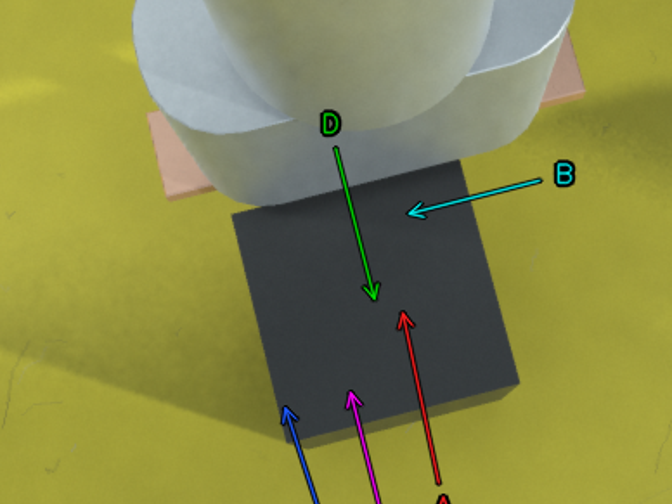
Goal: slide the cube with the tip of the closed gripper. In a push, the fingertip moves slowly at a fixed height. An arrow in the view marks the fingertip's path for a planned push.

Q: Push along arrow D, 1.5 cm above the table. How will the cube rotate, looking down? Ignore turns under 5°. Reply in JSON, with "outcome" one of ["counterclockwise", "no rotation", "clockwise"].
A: {"outcome": "no rotation"}

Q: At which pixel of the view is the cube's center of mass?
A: (377, 315)

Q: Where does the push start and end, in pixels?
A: From (335, 148) to (374, 298)
